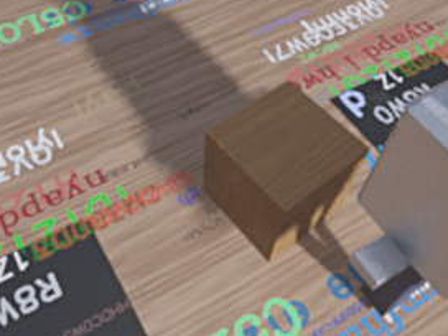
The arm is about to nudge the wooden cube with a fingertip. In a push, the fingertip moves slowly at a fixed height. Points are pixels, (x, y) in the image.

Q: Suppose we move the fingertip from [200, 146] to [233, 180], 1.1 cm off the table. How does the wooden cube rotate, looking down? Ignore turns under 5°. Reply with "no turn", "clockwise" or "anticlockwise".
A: anticlockwise
